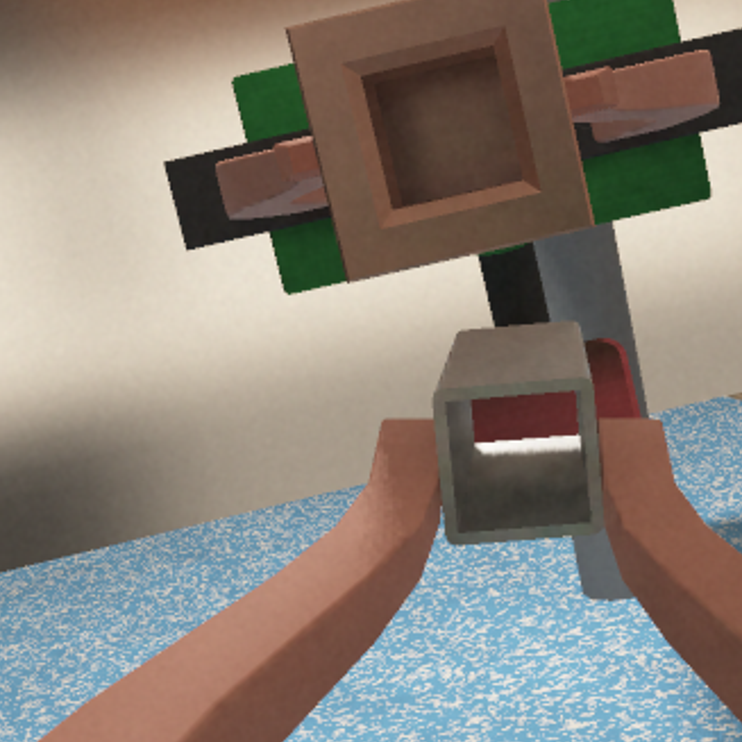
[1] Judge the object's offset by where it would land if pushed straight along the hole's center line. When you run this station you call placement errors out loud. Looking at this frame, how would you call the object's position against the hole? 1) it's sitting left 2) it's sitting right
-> 2
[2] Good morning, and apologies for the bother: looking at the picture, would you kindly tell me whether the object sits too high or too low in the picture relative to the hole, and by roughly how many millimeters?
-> Too low, by 30.4 mm
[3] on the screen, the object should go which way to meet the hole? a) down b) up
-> b
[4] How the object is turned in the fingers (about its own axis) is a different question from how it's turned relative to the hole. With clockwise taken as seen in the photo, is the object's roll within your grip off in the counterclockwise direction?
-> Yes
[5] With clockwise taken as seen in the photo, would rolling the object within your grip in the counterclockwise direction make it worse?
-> Yes
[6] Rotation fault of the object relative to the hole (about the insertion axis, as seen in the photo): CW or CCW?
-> CW
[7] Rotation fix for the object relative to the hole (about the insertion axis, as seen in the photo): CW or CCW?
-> CCW
